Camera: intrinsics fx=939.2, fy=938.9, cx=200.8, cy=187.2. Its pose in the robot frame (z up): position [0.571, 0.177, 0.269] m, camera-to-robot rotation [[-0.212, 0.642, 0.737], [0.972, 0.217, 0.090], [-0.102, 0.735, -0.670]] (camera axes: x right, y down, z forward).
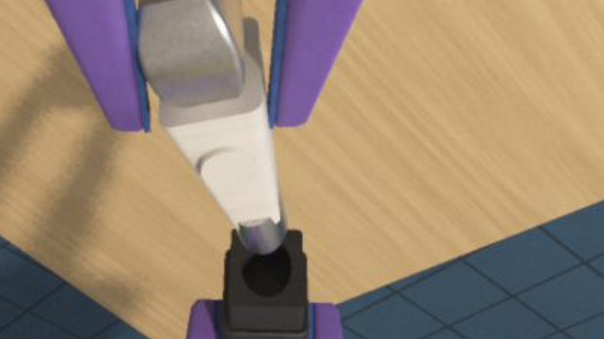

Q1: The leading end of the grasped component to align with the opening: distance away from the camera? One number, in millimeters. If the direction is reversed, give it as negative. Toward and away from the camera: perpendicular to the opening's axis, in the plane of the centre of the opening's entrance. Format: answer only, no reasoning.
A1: 2.4
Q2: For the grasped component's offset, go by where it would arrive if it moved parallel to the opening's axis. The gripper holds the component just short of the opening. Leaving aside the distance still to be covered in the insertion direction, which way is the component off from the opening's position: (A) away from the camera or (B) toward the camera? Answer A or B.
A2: B
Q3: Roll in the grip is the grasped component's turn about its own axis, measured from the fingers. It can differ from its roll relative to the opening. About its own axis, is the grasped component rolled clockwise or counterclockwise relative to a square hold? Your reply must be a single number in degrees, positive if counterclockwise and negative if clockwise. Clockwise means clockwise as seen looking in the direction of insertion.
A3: -1
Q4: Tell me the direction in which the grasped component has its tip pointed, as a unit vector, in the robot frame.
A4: [0.89, 0.46, -0.05]
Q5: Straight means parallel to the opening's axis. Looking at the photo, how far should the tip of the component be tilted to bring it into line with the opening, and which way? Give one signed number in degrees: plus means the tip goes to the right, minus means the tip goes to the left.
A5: -14°
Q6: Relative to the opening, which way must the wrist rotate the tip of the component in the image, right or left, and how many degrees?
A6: Left, 14 degrees
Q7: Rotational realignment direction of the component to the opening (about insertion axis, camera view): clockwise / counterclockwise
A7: clockwise
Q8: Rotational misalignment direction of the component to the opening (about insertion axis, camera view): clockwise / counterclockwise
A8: counterclockwise
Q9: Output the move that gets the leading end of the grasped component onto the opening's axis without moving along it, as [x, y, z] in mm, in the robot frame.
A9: [-0.1, 1.0, -2.5]
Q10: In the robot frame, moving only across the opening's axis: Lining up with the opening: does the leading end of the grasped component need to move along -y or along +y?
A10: +y
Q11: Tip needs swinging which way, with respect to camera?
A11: Toward the camera.
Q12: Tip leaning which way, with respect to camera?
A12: Away from the camera.
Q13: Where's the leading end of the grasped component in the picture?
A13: x=263, y=222
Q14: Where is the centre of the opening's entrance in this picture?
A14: x=266, y=266
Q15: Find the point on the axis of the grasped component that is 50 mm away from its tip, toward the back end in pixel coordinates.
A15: x=200, y=42
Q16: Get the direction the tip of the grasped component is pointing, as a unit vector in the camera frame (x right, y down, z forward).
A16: [0.26, 0.63, 0.73]
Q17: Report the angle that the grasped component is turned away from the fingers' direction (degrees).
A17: 21°
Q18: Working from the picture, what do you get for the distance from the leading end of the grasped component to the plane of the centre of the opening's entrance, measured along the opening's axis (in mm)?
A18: 16.7 mm
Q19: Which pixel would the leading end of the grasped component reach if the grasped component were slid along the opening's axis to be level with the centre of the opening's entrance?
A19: x=261, y=274
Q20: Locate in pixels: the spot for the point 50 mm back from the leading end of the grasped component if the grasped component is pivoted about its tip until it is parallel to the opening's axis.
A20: x=270, y=21
